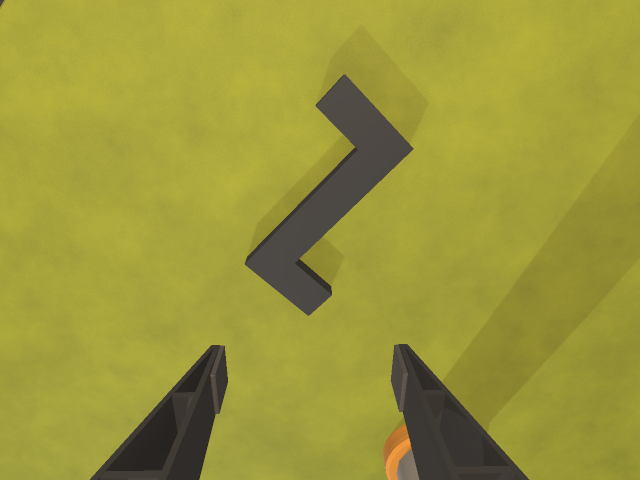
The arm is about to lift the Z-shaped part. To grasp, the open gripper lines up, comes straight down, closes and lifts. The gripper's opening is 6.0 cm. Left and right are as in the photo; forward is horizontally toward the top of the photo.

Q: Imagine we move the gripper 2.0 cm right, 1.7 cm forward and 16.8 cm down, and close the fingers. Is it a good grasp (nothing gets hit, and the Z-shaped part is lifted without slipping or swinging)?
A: Yes.

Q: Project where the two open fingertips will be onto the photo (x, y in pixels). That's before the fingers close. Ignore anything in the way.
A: (296, 193) and (377, 194)

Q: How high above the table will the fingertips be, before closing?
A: 0.8 cm
